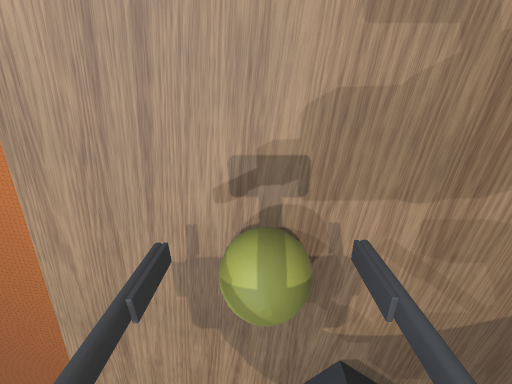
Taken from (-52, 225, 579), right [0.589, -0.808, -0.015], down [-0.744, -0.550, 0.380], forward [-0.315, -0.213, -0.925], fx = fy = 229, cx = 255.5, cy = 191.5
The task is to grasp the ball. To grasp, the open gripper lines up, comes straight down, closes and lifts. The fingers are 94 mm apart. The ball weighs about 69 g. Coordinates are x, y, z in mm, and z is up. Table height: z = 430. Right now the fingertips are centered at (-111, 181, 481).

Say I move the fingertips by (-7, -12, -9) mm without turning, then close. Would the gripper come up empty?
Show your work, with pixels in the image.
Open fingertips: (189, 260) and (352, 258)
Their height above the table: 42 mm
Way in: clear.
The fingers overlap it by 15 mm from their tips.
They meet a corner or a slope.
That's too steep for friction to hold.
Answer: Yes.
